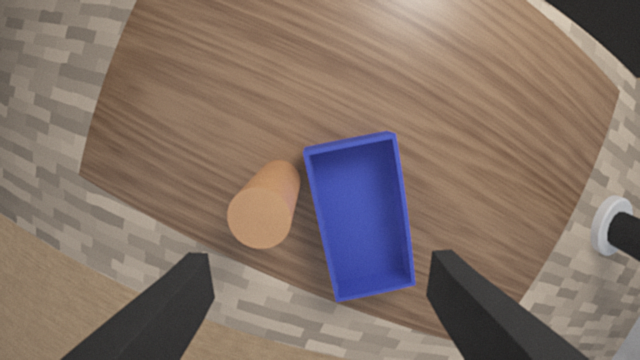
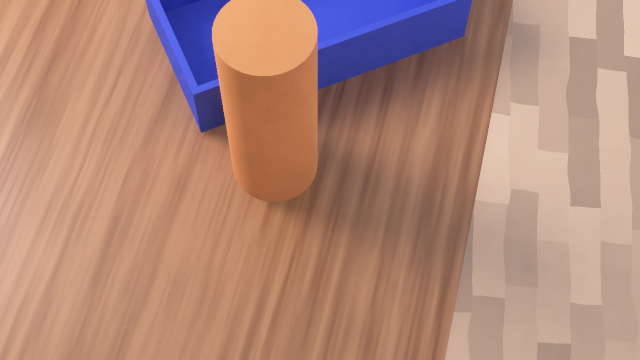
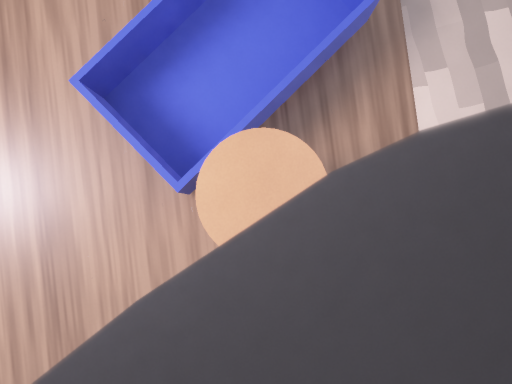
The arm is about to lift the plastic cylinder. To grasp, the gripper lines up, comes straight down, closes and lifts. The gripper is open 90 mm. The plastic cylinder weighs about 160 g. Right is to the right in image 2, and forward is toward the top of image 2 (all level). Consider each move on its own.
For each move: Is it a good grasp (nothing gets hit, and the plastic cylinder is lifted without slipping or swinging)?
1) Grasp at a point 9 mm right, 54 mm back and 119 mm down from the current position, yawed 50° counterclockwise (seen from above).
Yes.
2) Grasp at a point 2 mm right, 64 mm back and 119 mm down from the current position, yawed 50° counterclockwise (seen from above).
No.
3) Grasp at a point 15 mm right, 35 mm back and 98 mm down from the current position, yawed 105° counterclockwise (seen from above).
Yes.
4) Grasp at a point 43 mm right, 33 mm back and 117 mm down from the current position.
No.
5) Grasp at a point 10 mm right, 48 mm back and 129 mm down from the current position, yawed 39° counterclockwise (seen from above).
Yes.
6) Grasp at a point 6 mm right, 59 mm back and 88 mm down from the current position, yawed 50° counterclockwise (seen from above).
No.
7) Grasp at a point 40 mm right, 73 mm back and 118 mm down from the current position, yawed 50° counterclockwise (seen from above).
No.
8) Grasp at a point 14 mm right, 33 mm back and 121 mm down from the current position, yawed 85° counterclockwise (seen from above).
Yes.
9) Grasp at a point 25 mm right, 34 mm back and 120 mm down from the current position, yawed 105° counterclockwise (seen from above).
Yes.
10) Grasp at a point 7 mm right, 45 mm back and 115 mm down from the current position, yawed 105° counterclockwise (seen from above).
Yes.
